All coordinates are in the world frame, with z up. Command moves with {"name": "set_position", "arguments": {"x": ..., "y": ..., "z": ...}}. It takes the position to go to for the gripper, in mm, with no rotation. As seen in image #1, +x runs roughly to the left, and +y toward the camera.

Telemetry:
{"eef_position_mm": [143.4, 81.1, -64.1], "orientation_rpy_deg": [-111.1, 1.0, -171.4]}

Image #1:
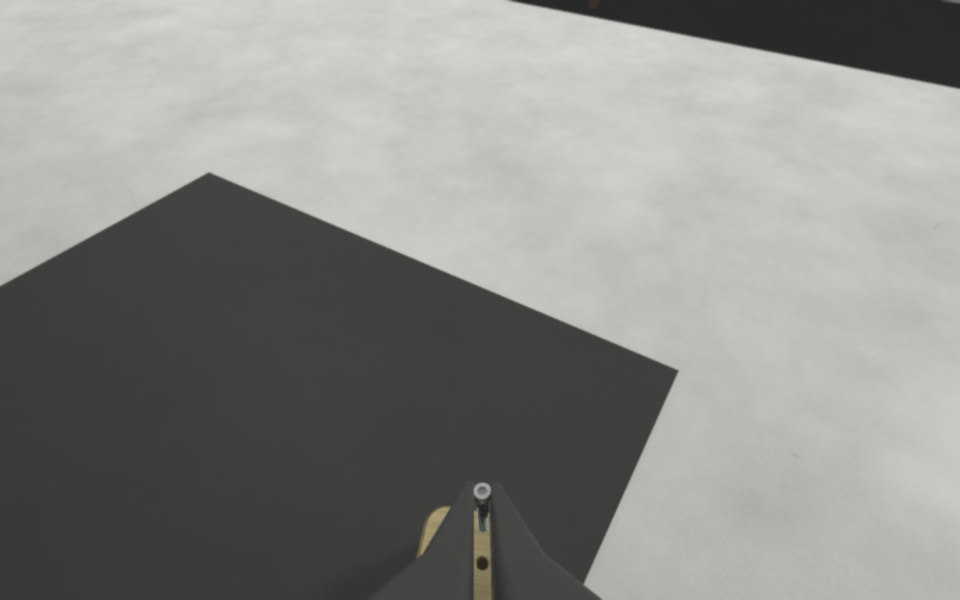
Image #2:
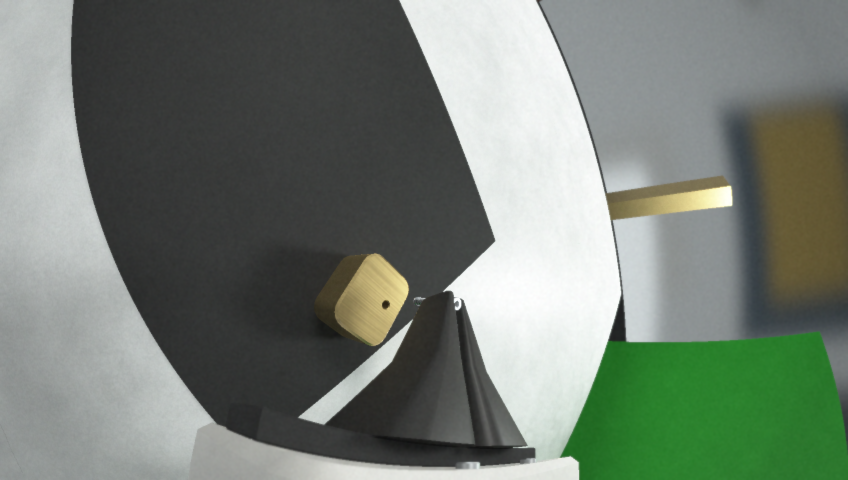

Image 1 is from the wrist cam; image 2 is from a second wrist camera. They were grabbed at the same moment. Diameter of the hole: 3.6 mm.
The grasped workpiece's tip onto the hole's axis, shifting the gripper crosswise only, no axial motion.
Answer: {"name": "set_position", "arguments": {"x": 143.1, "y": 84.1, "z": -64.1}}
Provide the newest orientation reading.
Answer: [-111.1, 1.0, -171.4]
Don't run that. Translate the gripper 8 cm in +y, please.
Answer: {"name": "set_position", "arguments": {"x": 143.4, "y": 161.1, "z": -64.1}}
